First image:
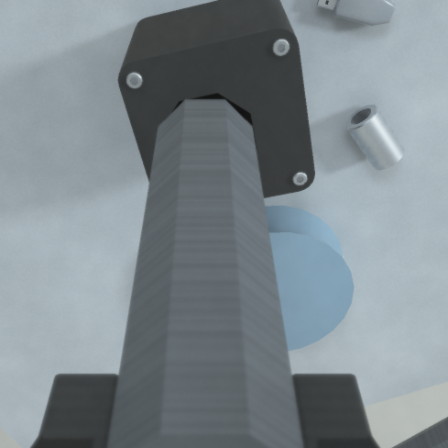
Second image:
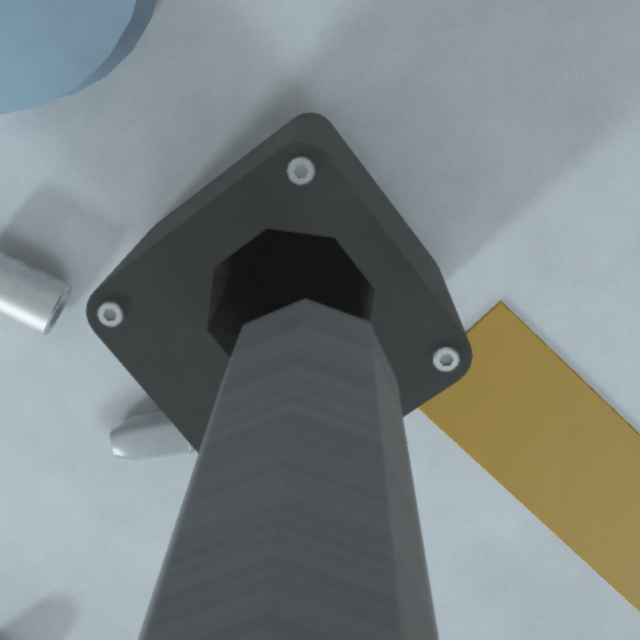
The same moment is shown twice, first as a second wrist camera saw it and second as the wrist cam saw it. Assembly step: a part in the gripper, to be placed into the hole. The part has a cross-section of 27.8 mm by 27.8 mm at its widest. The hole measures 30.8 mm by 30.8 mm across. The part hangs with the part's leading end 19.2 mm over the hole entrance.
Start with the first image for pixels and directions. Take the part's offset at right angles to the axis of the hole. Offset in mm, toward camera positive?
7.5 mm
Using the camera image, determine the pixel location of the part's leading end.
(205, 144)
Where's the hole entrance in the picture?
(208, 140)
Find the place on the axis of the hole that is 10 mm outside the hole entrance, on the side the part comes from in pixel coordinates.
(208, 154)
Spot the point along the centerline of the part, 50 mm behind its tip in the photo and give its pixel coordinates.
(205, 236)
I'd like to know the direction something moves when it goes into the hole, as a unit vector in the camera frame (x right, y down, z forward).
[0.00, -0.59, 0.81]
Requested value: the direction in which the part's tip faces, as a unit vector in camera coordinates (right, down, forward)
[0.00, -0.59, 0.81]
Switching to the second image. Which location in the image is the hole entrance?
(290, 310)
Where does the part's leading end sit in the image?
(308, 381)
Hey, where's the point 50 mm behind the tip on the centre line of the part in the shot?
(293, 555)
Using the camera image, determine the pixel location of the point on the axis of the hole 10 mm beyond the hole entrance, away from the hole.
(287, 328)
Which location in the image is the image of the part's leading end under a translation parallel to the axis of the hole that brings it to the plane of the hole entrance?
(311, 342)
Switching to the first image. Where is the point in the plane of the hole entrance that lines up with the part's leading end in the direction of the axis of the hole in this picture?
(205, 119)
